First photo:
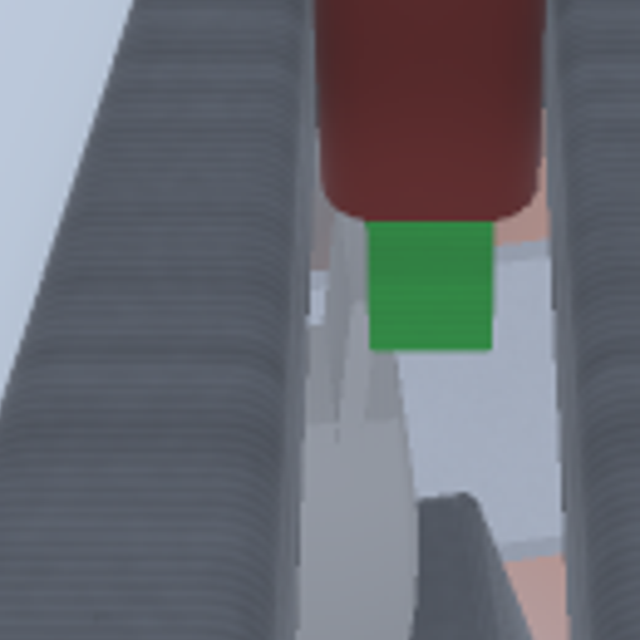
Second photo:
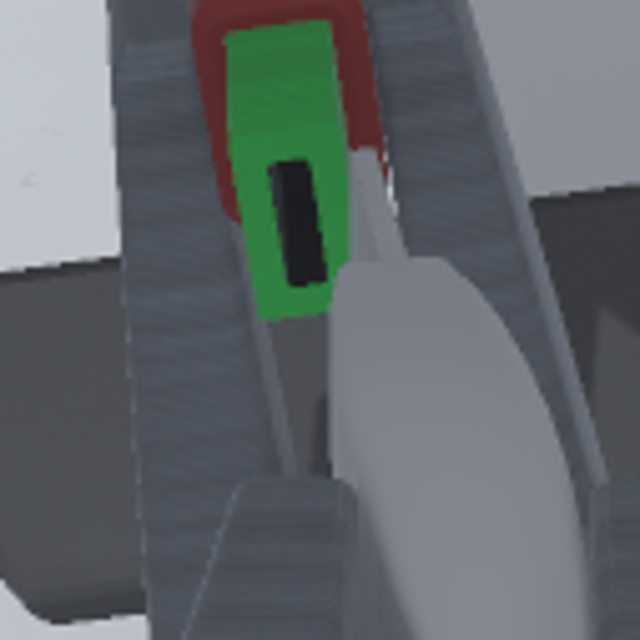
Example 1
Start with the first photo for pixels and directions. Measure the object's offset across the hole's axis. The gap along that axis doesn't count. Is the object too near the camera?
No
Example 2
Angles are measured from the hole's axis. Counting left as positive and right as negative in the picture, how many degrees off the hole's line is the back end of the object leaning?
5°
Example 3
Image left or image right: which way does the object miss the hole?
Image left
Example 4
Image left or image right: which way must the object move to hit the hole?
Image right
